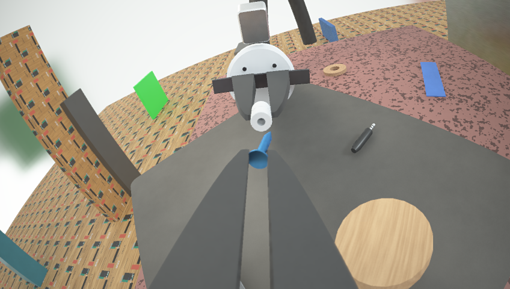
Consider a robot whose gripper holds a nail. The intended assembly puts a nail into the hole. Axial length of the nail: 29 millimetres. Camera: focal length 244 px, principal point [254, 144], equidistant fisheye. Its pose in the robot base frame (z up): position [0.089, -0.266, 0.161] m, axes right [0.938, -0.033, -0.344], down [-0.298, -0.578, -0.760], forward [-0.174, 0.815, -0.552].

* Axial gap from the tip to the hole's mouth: 15.0 mm
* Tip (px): [270, 131]
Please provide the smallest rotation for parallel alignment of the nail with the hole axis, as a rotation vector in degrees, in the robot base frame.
[0, 2, 15]
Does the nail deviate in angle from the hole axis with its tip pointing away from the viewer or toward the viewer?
Toward
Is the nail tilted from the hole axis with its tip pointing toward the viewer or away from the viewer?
Toward
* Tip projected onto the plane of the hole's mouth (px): [269, 122]
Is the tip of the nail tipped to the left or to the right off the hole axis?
Right
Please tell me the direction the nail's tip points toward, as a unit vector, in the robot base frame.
[0.26, 0.96, -0.15]
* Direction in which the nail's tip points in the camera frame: [0.26, -0.52, 0.81]
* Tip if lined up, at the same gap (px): [261, 131]
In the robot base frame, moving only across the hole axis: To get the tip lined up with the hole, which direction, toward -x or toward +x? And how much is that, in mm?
-x, 4.8 mm
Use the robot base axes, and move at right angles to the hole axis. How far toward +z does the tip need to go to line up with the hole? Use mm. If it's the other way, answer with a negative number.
1.9
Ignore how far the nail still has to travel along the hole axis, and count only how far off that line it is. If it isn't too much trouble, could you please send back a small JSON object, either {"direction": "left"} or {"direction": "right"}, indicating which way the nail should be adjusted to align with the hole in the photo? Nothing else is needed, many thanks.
{"direction": "left"}
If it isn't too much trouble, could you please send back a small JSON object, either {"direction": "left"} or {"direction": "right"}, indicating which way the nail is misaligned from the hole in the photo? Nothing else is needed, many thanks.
{"direction": "right"}
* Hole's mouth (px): [261, 121]
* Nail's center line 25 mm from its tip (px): [259, 155]
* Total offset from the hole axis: 5.2 mm
